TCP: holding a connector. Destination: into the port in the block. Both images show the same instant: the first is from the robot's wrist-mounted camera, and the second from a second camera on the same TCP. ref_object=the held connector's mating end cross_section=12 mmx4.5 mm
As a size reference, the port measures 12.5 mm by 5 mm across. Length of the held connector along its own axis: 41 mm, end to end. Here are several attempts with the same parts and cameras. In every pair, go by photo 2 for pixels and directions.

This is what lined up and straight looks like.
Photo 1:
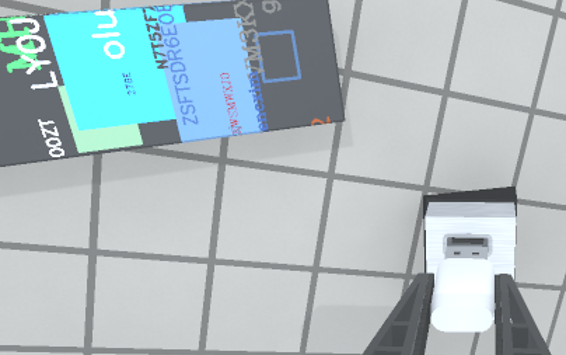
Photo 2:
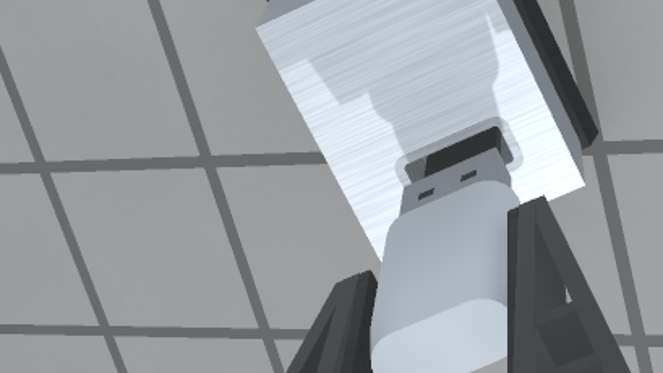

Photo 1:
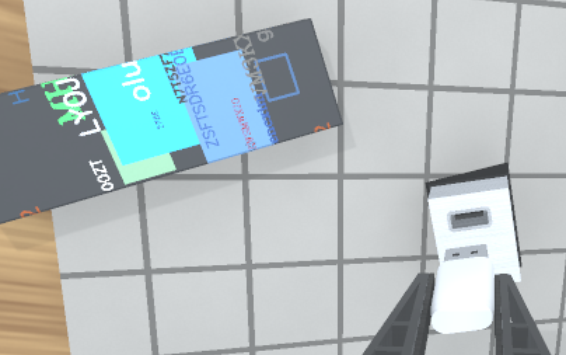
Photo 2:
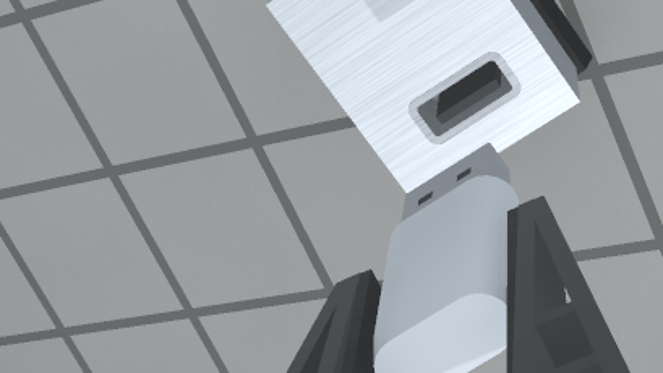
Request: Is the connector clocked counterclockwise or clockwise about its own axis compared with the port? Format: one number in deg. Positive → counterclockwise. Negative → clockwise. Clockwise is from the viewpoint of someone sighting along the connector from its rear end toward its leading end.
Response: 0

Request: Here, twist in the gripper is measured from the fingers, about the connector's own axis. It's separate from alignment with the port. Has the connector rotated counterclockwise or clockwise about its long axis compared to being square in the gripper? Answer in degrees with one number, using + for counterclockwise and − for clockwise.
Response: 9

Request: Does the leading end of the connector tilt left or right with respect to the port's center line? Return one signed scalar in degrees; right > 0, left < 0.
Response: 0

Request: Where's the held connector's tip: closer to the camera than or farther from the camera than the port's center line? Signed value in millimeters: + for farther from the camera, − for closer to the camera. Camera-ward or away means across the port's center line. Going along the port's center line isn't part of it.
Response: 0.0

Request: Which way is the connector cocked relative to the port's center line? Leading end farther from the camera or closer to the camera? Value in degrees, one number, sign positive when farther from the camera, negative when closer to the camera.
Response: 0
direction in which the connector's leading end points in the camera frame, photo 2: [0.02, -0.38, 0.93]

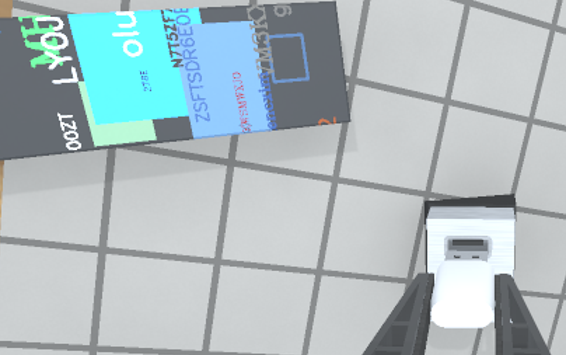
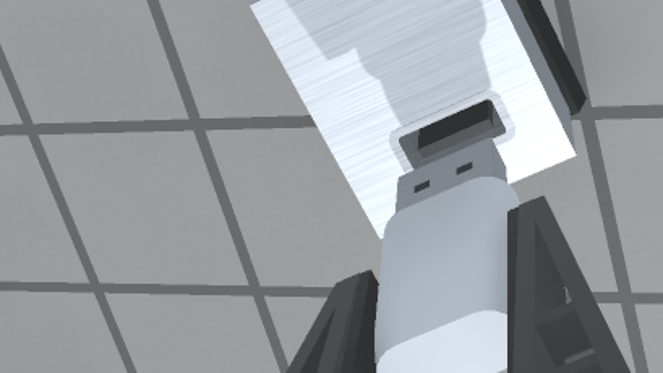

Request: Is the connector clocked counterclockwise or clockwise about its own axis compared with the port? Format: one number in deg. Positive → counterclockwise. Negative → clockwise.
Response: 0

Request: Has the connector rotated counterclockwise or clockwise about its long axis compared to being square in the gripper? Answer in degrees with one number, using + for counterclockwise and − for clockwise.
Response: 0

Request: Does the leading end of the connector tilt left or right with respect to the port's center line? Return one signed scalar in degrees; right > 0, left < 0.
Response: 0

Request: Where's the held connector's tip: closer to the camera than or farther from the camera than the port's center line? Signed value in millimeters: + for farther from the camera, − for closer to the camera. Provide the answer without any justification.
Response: 0.1

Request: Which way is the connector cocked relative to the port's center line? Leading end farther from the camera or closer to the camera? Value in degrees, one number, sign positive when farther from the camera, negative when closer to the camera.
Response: 0
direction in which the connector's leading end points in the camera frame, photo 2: [-0.01, -0.43, 0.90]

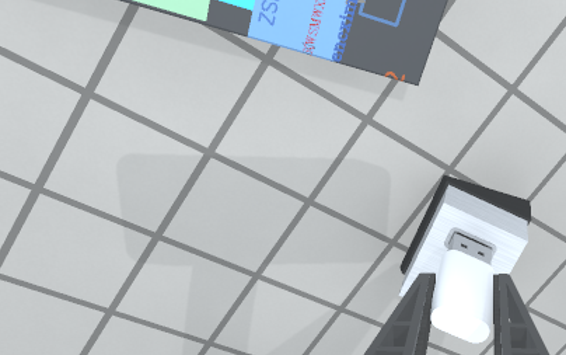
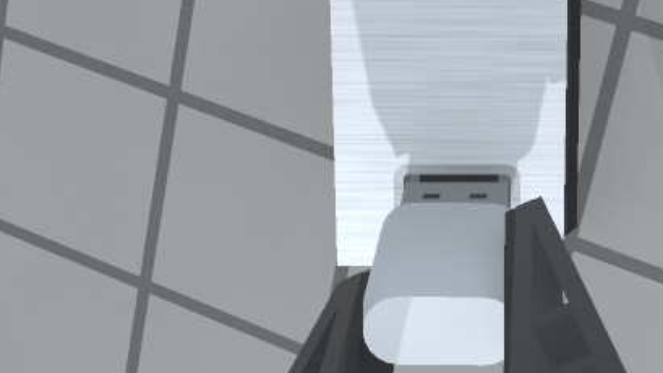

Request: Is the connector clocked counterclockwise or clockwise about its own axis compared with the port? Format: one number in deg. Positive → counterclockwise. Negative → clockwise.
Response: 0

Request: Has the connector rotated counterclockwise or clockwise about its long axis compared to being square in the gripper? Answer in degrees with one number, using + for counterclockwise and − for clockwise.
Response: -25

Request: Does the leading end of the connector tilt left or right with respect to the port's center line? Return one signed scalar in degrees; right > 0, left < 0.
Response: 0

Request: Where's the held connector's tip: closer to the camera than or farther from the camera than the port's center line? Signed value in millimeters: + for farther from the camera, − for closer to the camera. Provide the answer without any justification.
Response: 0.3

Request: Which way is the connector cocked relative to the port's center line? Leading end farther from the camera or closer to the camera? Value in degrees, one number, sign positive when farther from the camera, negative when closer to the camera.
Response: 0
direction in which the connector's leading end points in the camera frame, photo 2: [0.02, -0.29, 0.96]

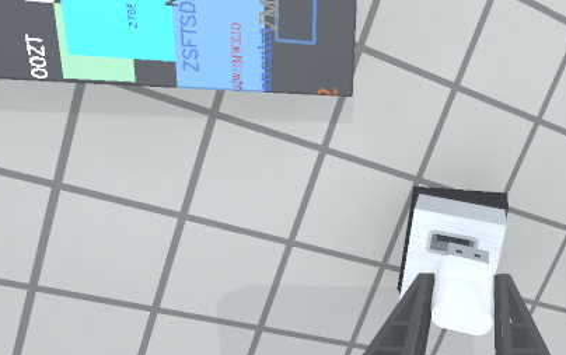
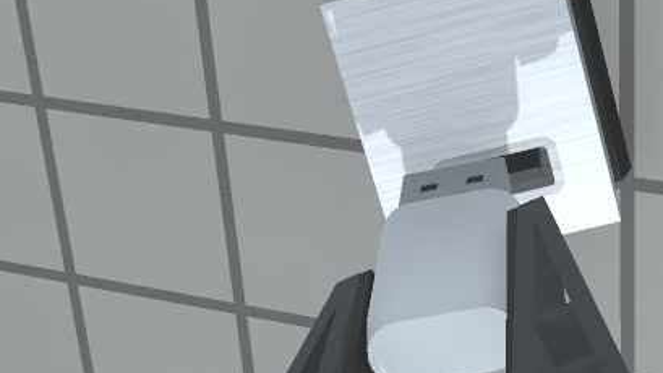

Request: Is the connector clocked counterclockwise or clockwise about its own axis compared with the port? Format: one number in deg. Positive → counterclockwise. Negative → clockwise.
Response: -3

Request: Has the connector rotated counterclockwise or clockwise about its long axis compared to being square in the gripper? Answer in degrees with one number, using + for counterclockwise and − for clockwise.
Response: -14

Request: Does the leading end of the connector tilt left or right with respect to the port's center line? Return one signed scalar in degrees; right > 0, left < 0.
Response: 0

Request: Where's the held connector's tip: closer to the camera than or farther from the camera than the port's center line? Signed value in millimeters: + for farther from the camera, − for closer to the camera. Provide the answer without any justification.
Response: 0.4

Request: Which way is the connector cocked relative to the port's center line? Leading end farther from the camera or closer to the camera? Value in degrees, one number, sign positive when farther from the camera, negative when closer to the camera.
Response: 0
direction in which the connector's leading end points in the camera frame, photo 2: [0.02, -0.38, 0.93]

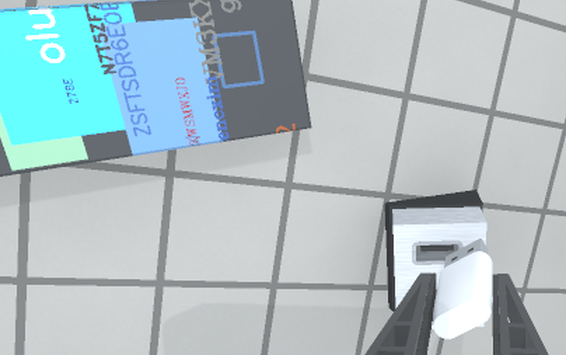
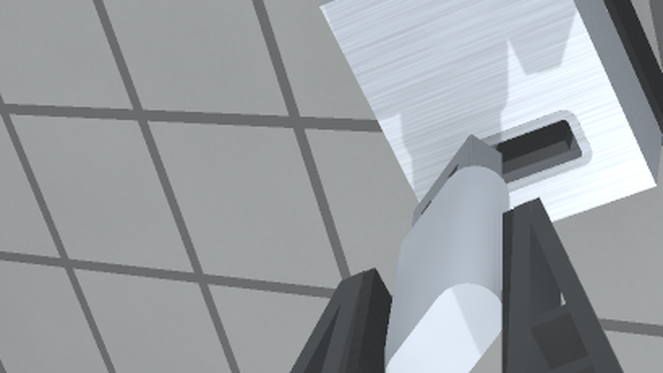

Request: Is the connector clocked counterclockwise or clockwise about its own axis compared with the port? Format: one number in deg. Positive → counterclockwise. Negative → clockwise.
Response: 31

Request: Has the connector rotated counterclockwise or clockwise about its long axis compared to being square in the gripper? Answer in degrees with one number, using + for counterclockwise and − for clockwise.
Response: 30

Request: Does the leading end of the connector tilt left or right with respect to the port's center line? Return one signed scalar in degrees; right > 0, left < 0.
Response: -6

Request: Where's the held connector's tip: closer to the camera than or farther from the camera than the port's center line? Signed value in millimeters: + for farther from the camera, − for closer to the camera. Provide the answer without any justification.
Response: 5.7

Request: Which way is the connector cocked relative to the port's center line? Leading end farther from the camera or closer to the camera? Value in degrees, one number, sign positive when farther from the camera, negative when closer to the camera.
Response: 6
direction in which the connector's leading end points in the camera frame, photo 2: [0.02, -0.38, 0.93]
